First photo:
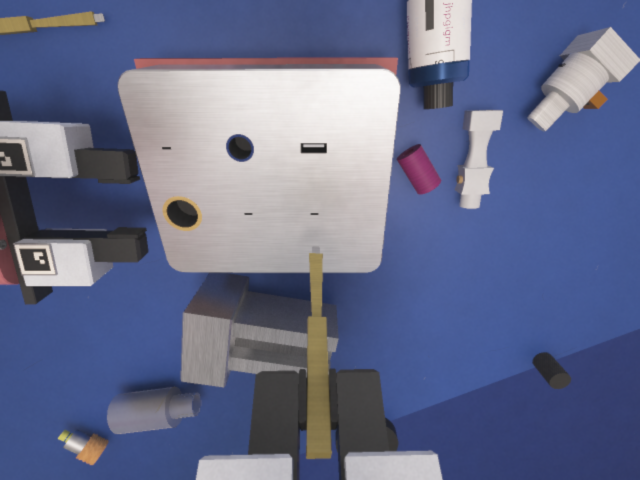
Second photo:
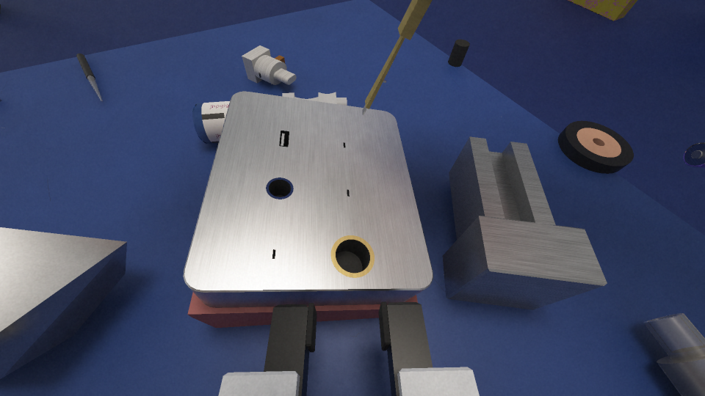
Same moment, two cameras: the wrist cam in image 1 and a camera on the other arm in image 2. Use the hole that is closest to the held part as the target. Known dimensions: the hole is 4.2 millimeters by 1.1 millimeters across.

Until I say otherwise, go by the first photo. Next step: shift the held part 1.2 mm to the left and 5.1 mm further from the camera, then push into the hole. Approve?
No. That move goes the wrong way. Tilt the held part's tail end 2° to the left and 10° nearer to the camera, pivoting on its tip. Twist it 3° anticlockwise, as seen from its tail end. Move the held part 1.2 mm to the left and 5.1 mm nearer to the camera. Then push it straight in.
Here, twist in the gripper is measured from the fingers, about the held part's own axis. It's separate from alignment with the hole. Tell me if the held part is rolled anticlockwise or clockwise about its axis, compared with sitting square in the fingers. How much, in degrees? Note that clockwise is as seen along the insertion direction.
Can't tell exactly from this view: somewhere between 13° clockwise and 24° anticlockwise. A closer look or another angle would help.
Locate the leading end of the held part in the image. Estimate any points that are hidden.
[315, 247]
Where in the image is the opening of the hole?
[314, 214]
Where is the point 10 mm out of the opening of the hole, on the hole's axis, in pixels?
[314, 223]
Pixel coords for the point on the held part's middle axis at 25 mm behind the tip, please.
[316, 288]
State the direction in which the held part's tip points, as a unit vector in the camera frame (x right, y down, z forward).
[-0.02, -0.66, 0.75]
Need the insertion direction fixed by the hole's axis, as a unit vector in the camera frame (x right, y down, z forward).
[0.01, -0.52, 0.85]
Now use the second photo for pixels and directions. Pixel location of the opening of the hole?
[344, 145]
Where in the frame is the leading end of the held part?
[362, 112]
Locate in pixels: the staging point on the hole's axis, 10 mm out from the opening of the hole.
[347, 132]
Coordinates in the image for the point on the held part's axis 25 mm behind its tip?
[385, 69]
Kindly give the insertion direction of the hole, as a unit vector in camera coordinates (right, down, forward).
[-0.22, 0.55, 0.81]
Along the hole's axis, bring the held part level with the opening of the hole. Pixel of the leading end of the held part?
[352, 144]
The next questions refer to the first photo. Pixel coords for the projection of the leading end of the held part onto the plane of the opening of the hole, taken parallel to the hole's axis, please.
[316, 222]
